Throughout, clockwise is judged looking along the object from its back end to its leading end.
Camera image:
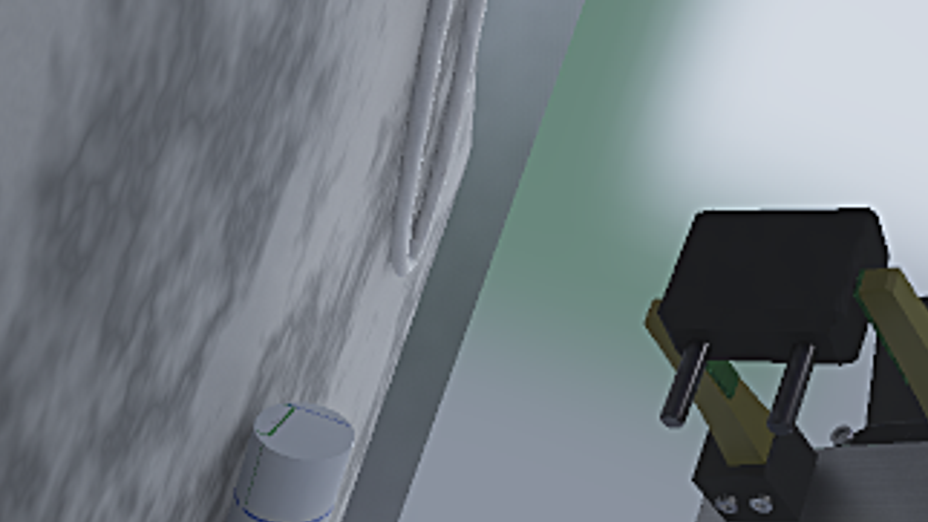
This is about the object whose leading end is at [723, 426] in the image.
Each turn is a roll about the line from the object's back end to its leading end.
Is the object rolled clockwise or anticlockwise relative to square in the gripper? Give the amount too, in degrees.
10 deg anticlockwise
